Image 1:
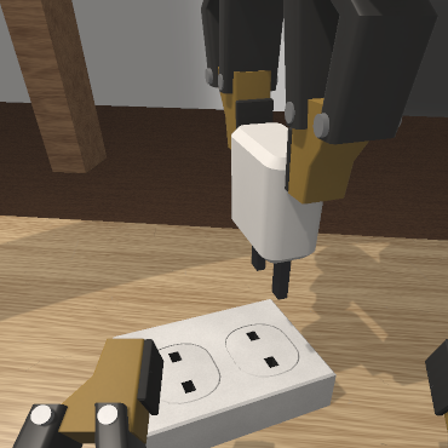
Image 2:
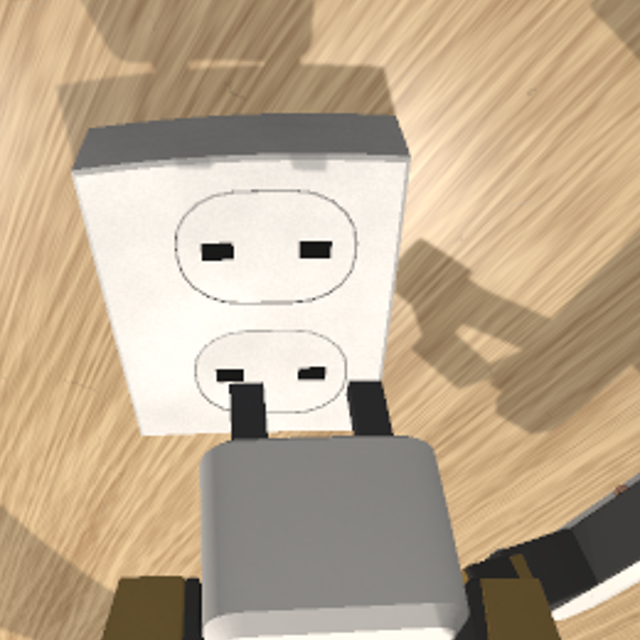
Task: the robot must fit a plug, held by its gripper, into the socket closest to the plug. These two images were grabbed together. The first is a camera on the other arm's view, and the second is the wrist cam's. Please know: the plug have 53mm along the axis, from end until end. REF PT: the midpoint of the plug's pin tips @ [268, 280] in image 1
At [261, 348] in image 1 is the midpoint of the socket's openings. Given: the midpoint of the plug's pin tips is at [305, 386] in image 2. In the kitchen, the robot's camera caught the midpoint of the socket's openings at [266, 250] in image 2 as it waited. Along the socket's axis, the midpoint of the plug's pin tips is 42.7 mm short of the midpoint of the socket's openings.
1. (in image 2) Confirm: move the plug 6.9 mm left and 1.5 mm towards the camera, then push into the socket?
No. Swing the plug's tail end 3° left, pivoting on its leading end. Roll it 2° counterclockwise, as seen from its tail end. Then make that move, and slide it straight in.
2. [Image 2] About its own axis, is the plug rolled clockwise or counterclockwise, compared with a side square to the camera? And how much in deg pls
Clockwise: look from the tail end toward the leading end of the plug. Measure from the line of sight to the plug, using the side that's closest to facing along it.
clockwise, 8°
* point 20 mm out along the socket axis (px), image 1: [262, 315]
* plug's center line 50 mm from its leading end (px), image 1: [277, 149]
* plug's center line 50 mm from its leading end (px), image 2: [334, 632]
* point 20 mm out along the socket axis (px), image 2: [266, 304]
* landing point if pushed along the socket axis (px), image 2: [297, 254]
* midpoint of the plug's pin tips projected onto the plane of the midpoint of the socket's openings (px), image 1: [265, 357]
